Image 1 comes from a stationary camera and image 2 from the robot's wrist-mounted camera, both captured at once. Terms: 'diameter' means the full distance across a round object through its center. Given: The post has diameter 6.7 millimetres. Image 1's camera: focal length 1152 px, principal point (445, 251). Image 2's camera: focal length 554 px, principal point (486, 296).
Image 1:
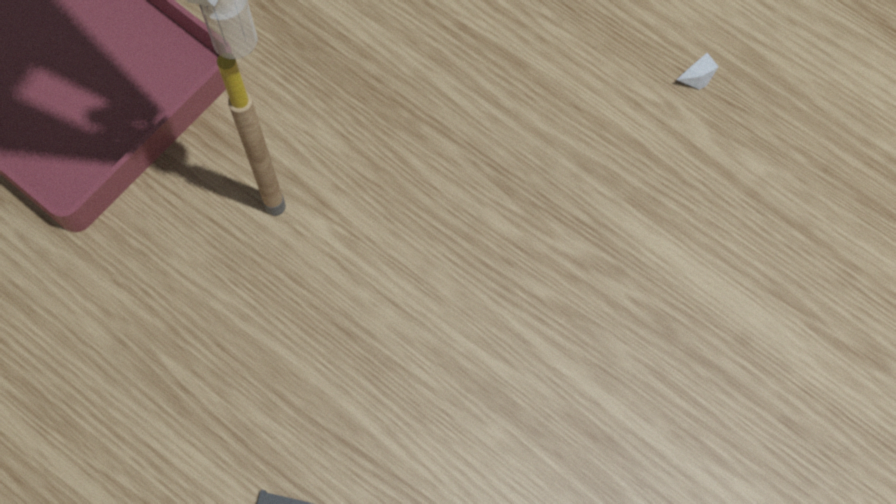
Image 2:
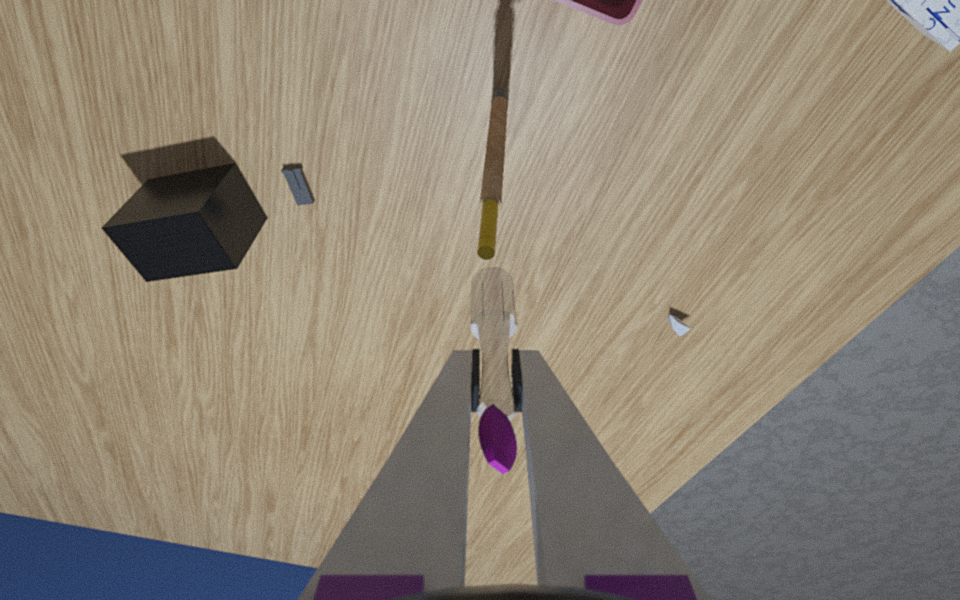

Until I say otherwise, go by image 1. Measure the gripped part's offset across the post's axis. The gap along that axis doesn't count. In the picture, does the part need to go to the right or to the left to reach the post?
It needs to go to the left.
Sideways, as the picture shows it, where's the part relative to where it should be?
Too far right
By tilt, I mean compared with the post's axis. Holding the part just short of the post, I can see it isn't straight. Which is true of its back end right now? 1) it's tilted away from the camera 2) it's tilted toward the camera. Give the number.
1
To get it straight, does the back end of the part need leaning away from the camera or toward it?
Toward the camera
